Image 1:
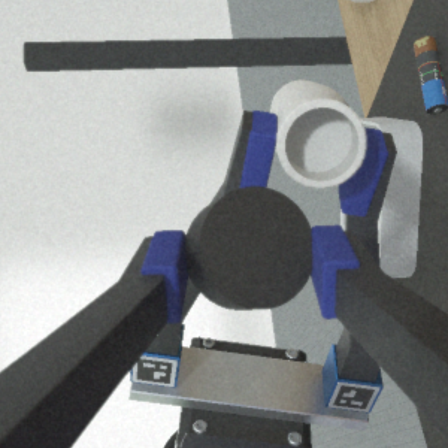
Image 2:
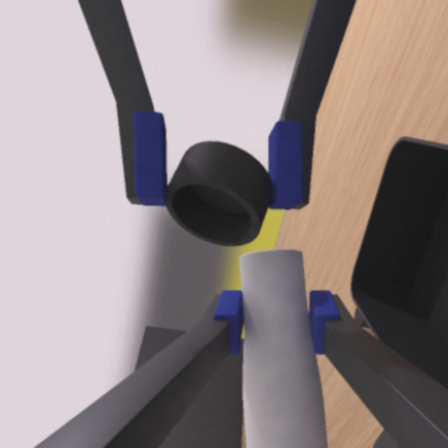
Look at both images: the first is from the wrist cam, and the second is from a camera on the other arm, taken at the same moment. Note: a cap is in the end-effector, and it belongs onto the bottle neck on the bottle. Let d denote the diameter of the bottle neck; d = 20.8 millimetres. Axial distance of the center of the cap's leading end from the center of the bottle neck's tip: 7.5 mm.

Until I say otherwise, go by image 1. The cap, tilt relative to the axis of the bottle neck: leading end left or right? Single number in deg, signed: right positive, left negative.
-23
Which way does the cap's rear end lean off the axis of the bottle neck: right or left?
right
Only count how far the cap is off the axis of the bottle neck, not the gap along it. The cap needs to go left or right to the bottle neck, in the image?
Right
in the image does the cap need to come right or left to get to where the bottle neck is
right
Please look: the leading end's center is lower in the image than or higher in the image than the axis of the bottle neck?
lower
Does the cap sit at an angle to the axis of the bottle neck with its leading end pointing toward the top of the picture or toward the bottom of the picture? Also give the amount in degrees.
down, 21°
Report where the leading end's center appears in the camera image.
[238, 253]
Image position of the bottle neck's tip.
[321, 144]
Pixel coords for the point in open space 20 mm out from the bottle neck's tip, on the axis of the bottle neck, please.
[329, 156]
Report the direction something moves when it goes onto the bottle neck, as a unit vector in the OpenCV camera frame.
[0.07, -0.27, 0.96]
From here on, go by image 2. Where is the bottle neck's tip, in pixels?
[270, 254]
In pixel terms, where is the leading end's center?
[211, 215]
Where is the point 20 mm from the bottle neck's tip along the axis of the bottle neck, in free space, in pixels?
[265, 194]
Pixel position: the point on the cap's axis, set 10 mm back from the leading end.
[223, 188]
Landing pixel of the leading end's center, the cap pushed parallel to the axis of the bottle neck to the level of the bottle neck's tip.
[214, 243]
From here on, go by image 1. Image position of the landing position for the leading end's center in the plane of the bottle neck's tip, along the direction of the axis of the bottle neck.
[240, 244]
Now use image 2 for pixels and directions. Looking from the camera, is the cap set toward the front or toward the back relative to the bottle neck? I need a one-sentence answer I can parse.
It is set toward the front.
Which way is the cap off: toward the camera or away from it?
Toward the camera, 26 mm.
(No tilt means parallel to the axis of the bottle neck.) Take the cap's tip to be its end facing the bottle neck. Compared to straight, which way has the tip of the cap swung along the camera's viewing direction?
Toward the camera
